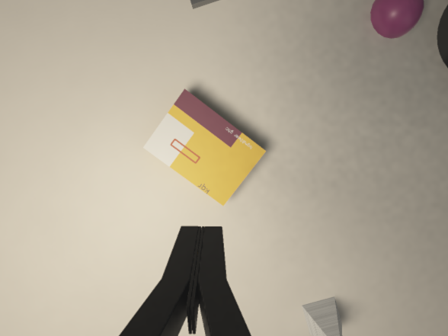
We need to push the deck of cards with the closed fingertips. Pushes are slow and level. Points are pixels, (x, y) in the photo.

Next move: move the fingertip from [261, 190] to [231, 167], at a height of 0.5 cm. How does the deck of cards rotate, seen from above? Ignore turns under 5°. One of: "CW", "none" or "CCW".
none
